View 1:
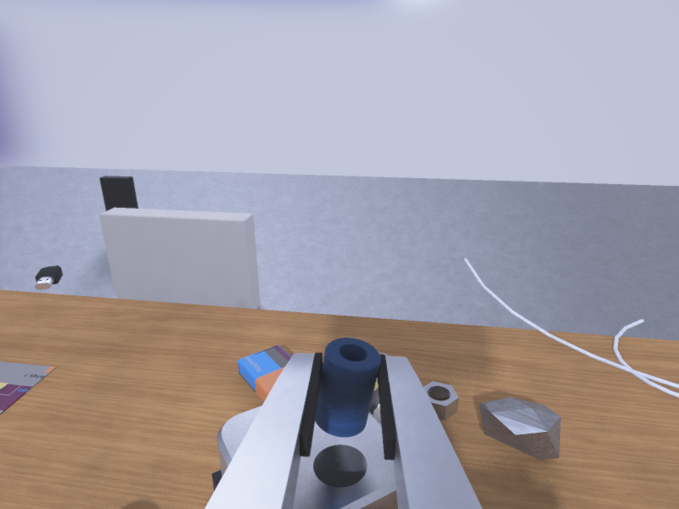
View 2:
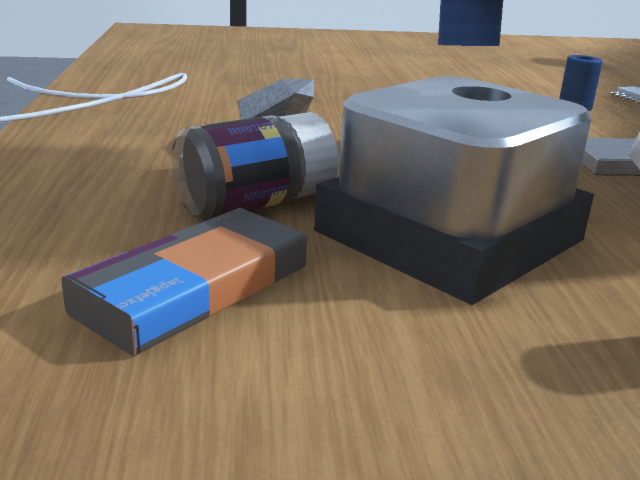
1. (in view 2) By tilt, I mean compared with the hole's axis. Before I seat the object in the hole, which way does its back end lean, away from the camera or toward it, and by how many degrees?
Away from the camera, by 8 degrees.
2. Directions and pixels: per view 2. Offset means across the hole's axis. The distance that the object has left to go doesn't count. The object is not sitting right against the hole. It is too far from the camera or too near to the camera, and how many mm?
Too near to the camera, by 3 mm.
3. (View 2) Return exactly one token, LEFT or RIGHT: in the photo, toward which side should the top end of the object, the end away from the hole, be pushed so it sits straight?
RIGHT
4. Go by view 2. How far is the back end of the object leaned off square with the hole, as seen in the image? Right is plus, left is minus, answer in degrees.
-4°
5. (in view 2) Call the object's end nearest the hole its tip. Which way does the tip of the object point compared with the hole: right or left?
Right
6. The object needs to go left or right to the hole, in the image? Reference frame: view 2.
Right
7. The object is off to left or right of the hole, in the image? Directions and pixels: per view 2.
Left
